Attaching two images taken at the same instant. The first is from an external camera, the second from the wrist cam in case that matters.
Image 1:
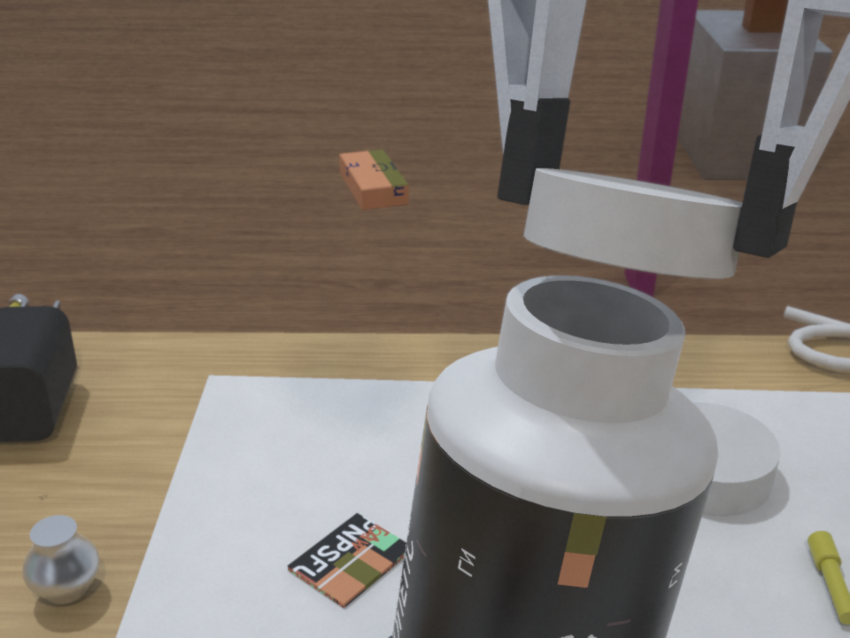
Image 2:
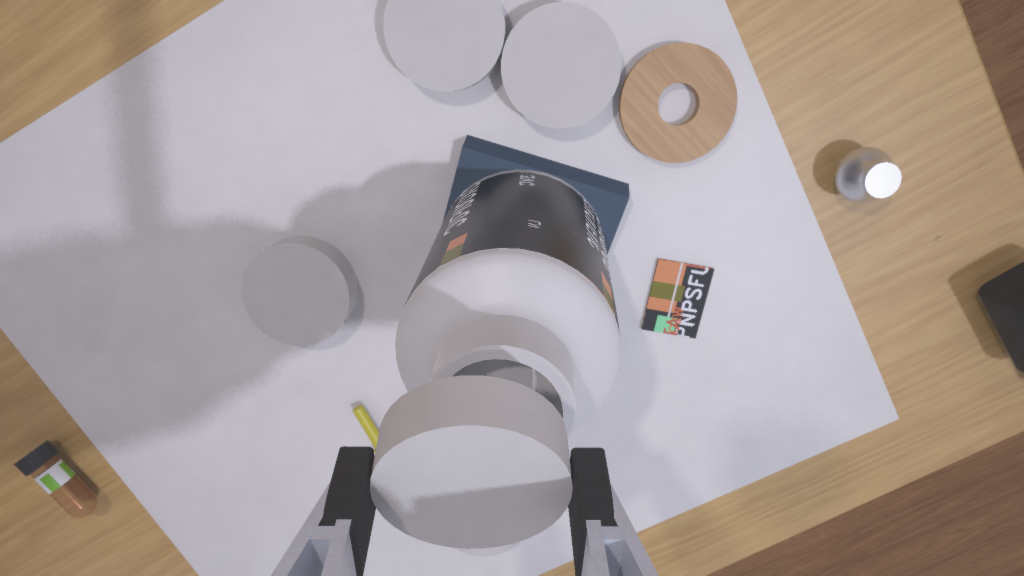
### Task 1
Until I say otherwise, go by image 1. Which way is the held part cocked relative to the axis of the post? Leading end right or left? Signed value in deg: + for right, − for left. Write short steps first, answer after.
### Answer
Leading end at [627, 254]
10 mm back along its center line: [636, 207]
If it were straight, that would be at [637, 210]
The difference has a component of 1.1 px left
At about 4.86 px/mm, that's 1.1 / 4.86 = 0.2 mm
Its rear end leans asin(0.2 / 10) = 1° that way, so its leading end points right
Answer: +1
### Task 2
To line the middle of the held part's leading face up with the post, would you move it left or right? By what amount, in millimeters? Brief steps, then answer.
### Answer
Leading end at [627, 254], post at [596, 310]
Gap along the axis ≈ 16.0 mm
Pushed straight on, it lands at [611, 322]
Its miss has a component of 17.9 px right
Scale that way ≈ 4.59 px/mm
Offset = 17.9 / 4.59 = 3.9 mm
Answer: Left, 3.9 mm
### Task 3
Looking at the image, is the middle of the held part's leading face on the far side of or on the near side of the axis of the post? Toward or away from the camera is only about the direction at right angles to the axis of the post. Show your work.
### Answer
Image 1: leading end at [627, 254], post at [596, 310]
Image 2: leading end at [473, 441], post at [500, 413]
Let g be the gap along the axis, d the offset away from image 1's camera, and s the offset to the right in image 1
s ≈ 3.9 mm
In image 1 it looks 13.0 mm out along the axis: 0.92 g + 0.39 d = 13.0
In image 2 it looks 7.3 mm out along the axis: 0.59 g + 0.74 d + 0.31 s = 7.3
Solving: g = 16.1 mm, d = -4.6 mm
Answer: Near side
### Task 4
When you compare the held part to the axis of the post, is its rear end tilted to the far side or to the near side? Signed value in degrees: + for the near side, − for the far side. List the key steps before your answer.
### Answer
If it were straight, the held part would be seen about 71° from end-on
It's seen about 83° from end-on
Its rear end leans 83 - 71 = 12° to the far side, so its leading end points to the near side
Answer: -12
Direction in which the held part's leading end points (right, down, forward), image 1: [-0.16, 0.96, 0.21]
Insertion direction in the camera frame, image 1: [-0.13, 0.90, 0.42]
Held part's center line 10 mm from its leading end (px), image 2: [472, 476]
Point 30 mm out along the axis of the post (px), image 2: [489, 494]
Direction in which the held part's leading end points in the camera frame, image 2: [-0.02, -0.61, 0.79]
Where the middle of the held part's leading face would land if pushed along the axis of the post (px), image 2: [480, 401]
